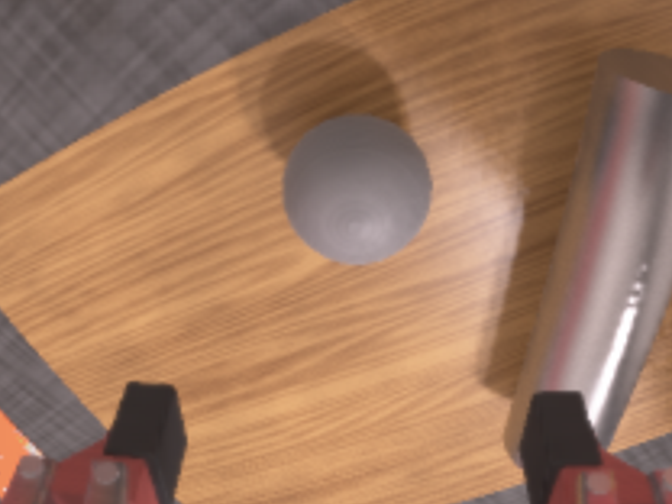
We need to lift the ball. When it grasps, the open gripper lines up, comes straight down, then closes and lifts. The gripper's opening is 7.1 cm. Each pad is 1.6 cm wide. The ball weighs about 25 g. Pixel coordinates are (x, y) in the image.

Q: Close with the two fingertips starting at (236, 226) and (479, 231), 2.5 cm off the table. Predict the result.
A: It's held firmly, and lifts cleanly.
